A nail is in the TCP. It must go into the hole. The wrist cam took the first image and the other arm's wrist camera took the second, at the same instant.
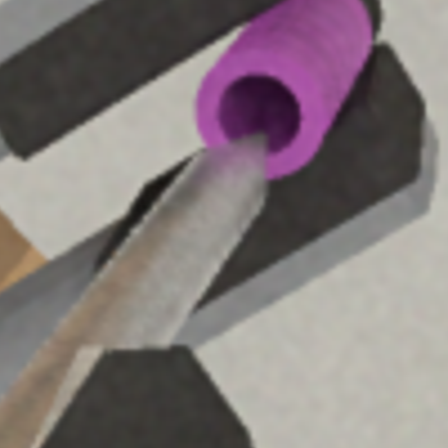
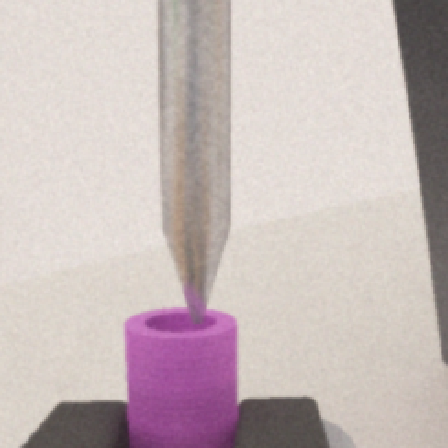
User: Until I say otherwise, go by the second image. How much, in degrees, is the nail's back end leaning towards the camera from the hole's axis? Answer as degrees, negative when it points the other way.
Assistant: 6

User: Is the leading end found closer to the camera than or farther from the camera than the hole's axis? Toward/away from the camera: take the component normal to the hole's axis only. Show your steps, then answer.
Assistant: The second image: leading end at [197, 322], hole at [180, 322]
The first image: leading end at [261, 138], hole at [259, 115]
Let g be the gap along the axis, d the offset away from the second image's camera, and s the offset to the right in the second image
s ≈ 1.4 mm
In the second image it looks 0.0 mm out along the axis: 0.96 g + 0.28 d = 0.0
In the first image it looks 1.3 mm out along the axis: 0.37 g - 0.87 d + 0.33 s = 1.3
Solving: g = 0.2 mm, d = -0.9 mm
Answer: closer

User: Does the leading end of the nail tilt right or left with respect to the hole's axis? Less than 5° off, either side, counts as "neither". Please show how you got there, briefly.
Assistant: Leading end at [197, 322]
20 mm back along its center line: [194, 85]
If it were straight, that would be at [193, 83]
The difference has a component of 0.3 px right
At about 12.63 px/mm, that's 0.3 / 12.63 = 0.0 mm
Its back end leans asin(0.0 / 20) = 0° that way
Answer: neither

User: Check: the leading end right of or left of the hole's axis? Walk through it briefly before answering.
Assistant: Leading end at [197, 322], hole at [180, 322]
Gap along the axis ≈ 0.2 mm
Pushed straight in, it lands at [197, 324]
Its miss has a component of 17.1 px right
Scale that way ≈ 11.81 px/mm
Offset = 17.1 / 11.81 = 1.4 mm
Answer: right
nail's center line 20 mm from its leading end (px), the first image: [171, 257]
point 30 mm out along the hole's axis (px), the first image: [152, 277]
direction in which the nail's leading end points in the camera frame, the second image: [-0.01, 0.93, 0.36]
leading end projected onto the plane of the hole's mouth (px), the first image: [262, 137]
